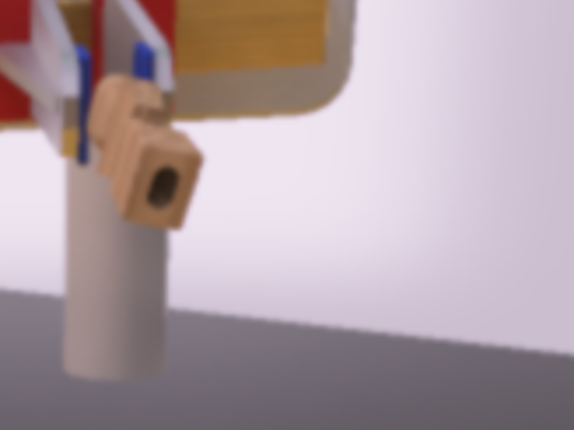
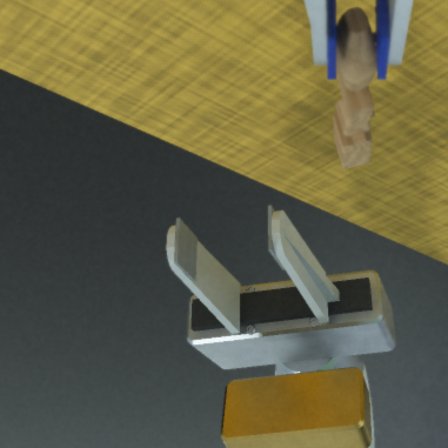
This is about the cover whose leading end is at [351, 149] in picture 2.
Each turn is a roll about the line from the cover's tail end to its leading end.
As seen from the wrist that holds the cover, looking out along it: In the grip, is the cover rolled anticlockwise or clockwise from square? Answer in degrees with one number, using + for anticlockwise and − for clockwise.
15

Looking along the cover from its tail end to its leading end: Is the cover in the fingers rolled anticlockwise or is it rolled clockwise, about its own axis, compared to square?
anticlockwise

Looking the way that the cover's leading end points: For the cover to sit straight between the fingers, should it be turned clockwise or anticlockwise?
clockwise

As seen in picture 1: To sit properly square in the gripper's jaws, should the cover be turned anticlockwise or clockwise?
anticlockwise
